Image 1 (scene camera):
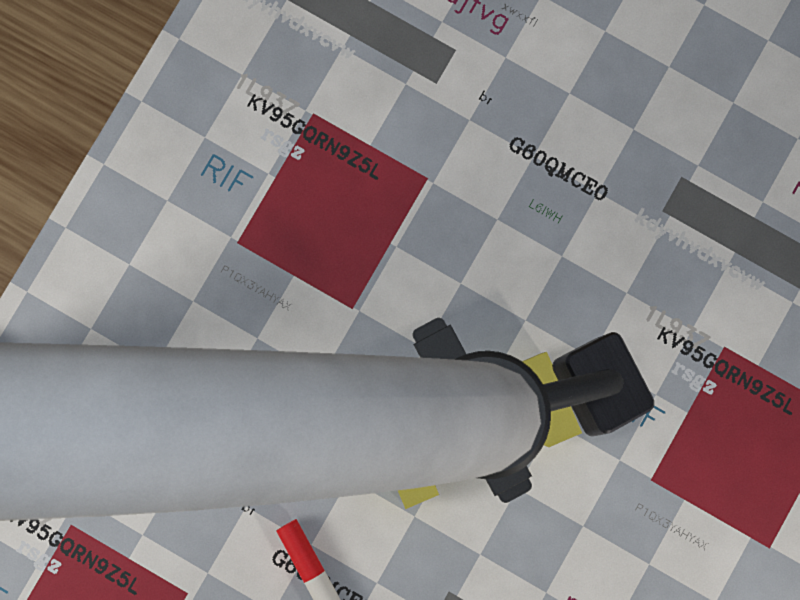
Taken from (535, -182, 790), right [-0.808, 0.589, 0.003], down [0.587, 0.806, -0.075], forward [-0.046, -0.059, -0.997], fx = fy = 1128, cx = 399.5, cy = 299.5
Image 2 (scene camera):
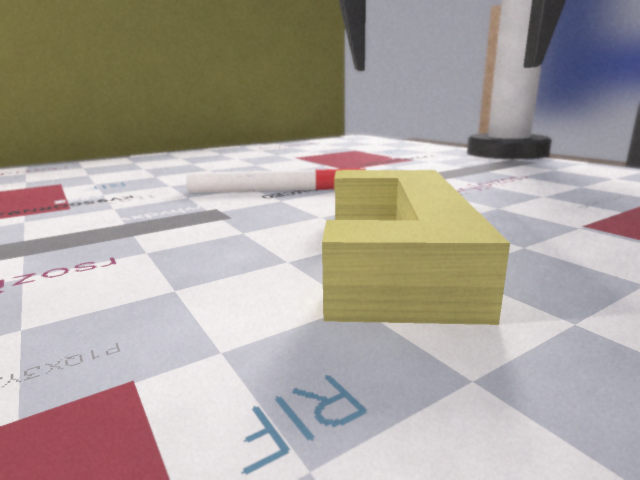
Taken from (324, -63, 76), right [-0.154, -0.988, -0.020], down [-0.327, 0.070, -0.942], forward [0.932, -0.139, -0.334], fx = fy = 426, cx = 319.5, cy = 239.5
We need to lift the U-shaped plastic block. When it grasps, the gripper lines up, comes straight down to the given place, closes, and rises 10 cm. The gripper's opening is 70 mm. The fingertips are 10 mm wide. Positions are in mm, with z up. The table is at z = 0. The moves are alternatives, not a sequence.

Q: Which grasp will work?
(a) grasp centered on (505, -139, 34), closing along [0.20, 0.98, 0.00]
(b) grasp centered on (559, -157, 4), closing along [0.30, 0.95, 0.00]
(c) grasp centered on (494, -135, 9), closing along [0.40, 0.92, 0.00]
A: (c)

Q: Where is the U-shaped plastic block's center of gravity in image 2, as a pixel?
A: (409, 225)

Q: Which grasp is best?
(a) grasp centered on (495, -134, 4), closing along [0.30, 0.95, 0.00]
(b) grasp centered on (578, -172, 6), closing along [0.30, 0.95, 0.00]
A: (a)

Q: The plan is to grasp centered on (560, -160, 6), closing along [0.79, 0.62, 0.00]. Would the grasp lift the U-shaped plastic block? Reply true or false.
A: false

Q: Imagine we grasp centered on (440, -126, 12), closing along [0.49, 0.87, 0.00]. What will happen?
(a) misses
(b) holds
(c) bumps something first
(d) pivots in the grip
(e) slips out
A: c

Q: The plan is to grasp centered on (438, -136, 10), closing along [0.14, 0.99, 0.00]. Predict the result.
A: A finger catches its edge, and pushes it aside.
